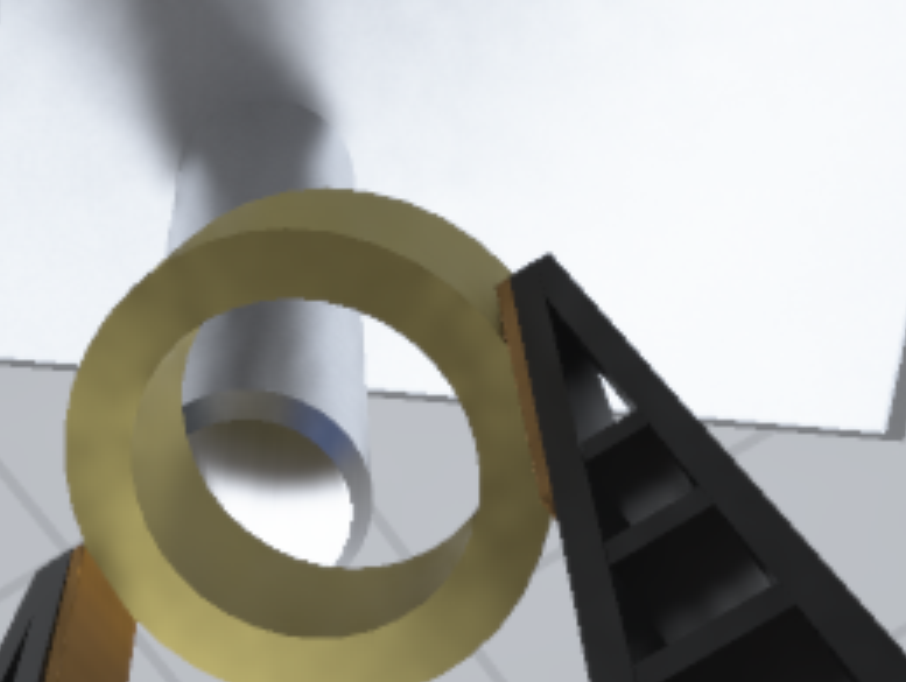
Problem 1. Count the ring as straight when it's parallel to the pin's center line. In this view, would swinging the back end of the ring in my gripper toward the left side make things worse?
Yes

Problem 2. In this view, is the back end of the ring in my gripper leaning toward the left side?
Yes

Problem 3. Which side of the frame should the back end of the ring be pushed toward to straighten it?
Right

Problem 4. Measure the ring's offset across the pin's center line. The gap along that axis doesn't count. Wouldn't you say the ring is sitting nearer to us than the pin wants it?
Yes

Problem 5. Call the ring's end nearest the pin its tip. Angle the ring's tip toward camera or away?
toward

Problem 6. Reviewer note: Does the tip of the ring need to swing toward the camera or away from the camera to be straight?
The tip needs to swing 7° toward the camera.

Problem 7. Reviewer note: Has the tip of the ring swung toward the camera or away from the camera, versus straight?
The tip has swung 7° away from the camera.

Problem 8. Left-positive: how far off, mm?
-6 mm

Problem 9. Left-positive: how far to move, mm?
6 mm

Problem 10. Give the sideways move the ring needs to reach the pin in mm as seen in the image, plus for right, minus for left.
-6 mm
